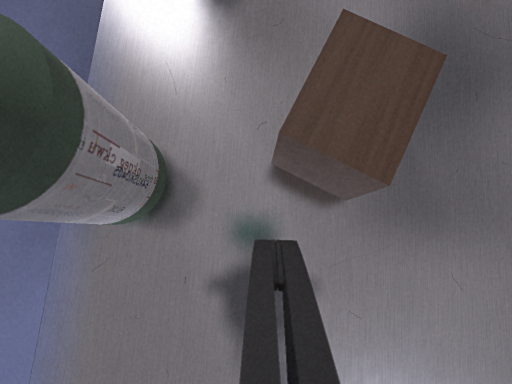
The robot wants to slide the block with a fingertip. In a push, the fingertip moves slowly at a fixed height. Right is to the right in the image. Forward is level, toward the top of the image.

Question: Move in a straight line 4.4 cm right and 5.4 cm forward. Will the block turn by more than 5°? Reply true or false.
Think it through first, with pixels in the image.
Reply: The push goes from [275, 243] to [362, 131].
In the image, it goes mostly up.
The center of mass is at [344, 118]. Projected to the push's height, it's at [357, 102].
The push's line passes right of the center of mass.
Pushing up, right of the center of mass, turns it counterclockwise.
Answer: true

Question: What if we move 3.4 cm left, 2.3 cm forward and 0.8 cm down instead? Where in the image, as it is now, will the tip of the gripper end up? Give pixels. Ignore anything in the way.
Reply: [205, 195]

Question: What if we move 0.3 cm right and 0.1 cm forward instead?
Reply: [282, 240]

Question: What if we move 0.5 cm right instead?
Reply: [286, 243]

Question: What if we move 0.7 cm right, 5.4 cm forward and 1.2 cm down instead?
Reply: [285, 140]

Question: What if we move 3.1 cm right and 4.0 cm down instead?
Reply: [320, 240]

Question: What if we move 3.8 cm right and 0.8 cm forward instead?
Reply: [356, 225]

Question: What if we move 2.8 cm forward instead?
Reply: [274, 184]
